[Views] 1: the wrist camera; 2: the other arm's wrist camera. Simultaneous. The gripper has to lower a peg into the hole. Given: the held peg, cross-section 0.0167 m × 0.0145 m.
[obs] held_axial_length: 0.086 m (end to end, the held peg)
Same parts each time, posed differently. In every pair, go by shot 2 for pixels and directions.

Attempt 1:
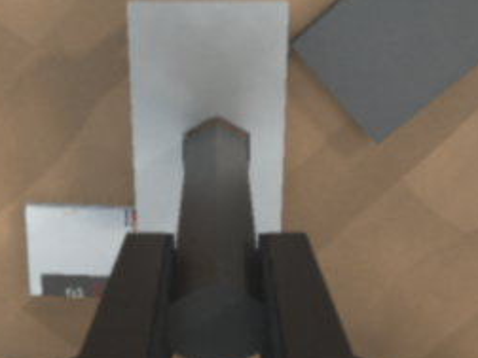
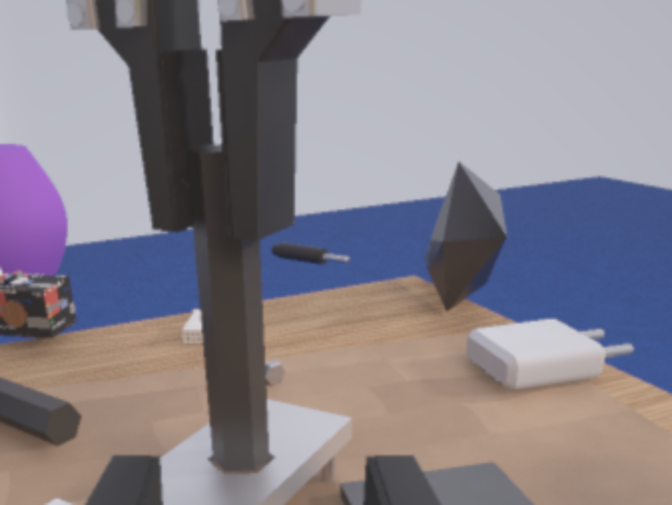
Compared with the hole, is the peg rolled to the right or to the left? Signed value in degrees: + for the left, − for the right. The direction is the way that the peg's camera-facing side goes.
0
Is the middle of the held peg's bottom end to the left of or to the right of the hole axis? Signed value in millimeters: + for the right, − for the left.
0.0
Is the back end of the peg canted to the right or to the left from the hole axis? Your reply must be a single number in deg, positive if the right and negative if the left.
0

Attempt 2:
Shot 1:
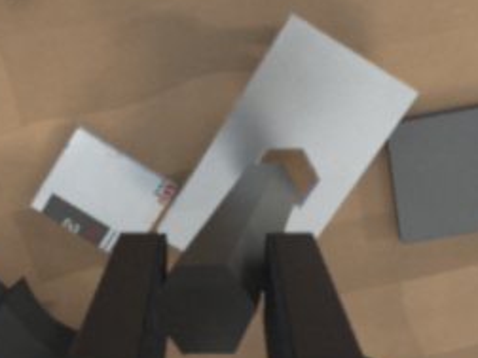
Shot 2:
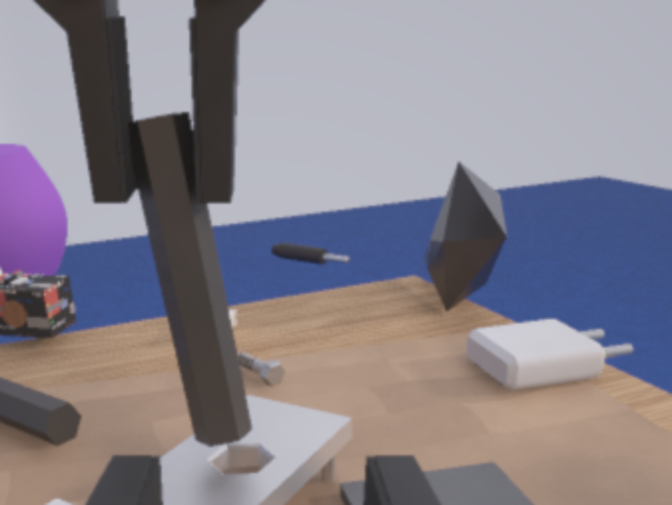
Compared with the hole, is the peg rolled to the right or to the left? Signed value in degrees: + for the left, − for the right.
-7
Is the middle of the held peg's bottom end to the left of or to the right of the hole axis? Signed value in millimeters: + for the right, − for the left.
-4.4
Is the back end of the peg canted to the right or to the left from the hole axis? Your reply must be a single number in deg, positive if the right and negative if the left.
-7

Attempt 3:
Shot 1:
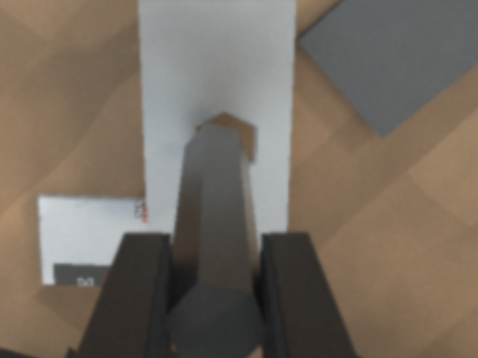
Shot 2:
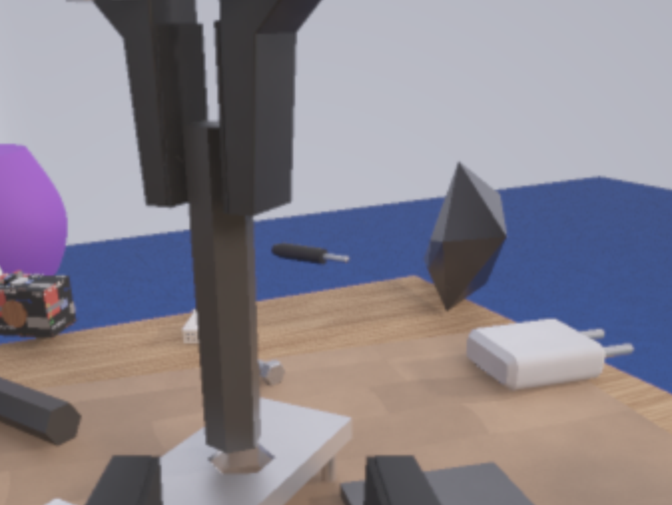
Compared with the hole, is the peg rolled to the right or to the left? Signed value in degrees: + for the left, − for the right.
-19
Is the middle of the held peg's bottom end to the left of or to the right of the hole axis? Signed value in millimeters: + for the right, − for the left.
-1.8
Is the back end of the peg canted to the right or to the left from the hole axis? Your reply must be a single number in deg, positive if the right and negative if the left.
1
